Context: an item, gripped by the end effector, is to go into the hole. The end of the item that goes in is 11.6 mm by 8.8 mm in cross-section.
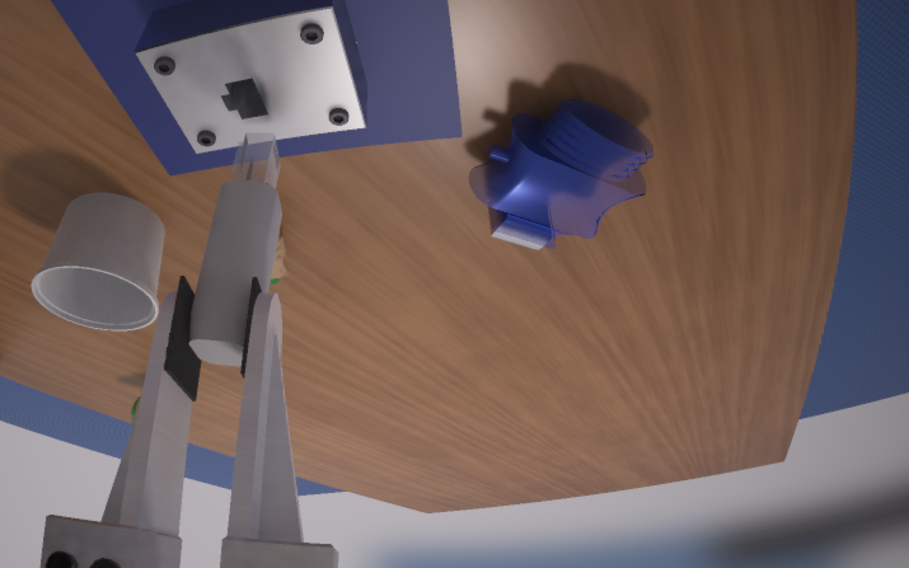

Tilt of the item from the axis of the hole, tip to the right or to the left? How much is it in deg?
Right, 3 degrees
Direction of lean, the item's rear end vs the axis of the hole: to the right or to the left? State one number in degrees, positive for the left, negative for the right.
3
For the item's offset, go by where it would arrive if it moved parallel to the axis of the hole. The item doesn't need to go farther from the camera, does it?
No, it doesn't.
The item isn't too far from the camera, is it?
Yes, it is.
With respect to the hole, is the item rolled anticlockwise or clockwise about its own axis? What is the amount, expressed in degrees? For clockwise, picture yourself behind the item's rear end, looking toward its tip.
Clockwise, 11 degrees
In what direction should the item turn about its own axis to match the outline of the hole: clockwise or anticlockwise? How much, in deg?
Anticlockwise, 11 degrees
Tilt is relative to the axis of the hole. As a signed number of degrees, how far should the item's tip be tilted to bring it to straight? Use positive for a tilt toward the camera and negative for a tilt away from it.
-4°
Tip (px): x=263, y=148
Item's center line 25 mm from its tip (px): x=244, y=238
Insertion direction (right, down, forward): [0.05, -0.92, 0.40]
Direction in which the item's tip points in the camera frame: [0.11, -0.93, 0.35]
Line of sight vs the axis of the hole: 42 degrees
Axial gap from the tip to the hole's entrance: 8 mm
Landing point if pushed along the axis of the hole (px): x=268, y=123
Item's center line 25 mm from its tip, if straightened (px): x=250, y=235
